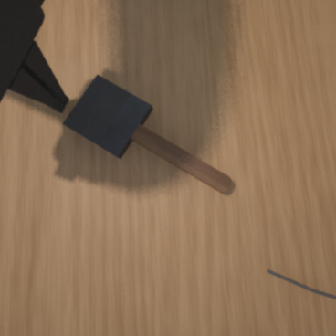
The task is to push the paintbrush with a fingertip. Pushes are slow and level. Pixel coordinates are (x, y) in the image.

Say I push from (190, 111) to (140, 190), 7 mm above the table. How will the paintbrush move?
It slides, and turns clockwise by about 45° (seen from above).
